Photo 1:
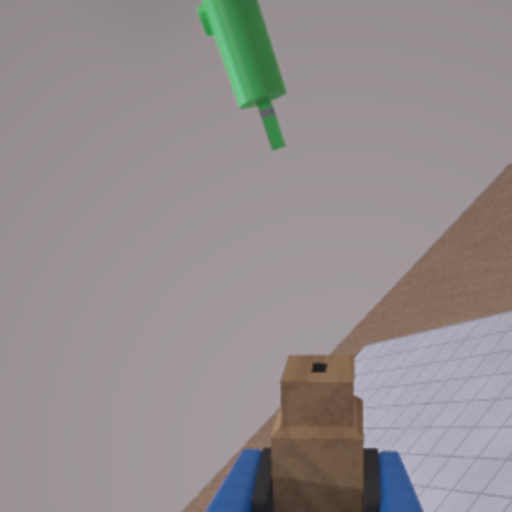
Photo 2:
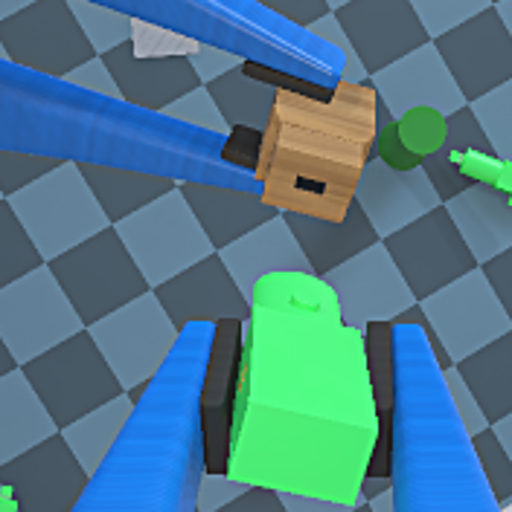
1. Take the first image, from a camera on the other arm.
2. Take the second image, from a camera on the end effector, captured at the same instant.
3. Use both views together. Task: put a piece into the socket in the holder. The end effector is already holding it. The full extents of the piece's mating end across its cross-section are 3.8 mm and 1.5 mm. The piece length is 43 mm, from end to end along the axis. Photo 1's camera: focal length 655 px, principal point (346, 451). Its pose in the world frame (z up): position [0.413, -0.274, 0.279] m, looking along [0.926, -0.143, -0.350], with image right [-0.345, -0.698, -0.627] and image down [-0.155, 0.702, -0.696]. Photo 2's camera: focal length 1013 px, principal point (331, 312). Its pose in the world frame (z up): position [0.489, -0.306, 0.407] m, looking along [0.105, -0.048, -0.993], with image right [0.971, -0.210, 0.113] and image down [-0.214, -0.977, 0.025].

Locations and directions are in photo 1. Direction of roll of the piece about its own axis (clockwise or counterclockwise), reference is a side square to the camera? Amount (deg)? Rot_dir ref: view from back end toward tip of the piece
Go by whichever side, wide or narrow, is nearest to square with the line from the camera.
Hard to tell from this view: probably between 17° clockwise and 12° counterclockwise. I'd look again from closer, or from another side.
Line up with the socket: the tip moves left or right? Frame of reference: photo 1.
Right
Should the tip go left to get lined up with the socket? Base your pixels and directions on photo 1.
No
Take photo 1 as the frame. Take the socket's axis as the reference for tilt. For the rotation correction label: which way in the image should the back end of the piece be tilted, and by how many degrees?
Right, 18°
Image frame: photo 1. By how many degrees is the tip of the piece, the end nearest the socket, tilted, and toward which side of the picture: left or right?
18° to the right
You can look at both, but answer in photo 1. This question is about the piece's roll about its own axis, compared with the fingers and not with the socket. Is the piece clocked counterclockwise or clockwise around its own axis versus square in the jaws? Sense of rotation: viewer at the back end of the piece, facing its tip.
Clockwise
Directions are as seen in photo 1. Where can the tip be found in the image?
(279, 148)
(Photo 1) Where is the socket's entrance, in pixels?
(319, 367)
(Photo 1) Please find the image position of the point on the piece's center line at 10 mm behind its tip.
(250, 62)
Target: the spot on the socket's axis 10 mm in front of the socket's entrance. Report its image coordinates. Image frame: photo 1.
(318, 300)
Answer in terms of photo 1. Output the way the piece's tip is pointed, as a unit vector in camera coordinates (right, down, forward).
[0.31, 0.86, 0.40]
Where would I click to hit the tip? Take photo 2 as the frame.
(295, 280)
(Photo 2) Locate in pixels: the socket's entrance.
(310, 185)
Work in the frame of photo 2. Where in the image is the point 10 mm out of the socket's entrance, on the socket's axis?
(306, 223)
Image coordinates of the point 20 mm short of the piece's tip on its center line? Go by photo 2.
(298, 346)
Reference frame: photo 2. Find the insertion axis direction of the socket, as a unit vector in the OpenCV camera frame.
[0.04, -0.64, 0.77]
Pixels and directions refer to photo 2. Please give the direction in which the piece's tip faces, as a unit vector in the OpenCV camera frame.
[-0.05, -0.38, 0.92]
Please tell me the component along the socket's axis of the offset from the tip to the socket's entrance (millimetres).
30
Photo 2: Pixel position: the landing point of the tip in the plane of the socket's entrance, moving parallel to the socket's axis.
(309, 157)
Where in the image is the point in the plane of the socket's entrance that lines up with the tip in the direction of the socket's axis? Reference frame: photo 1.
(286, 370)
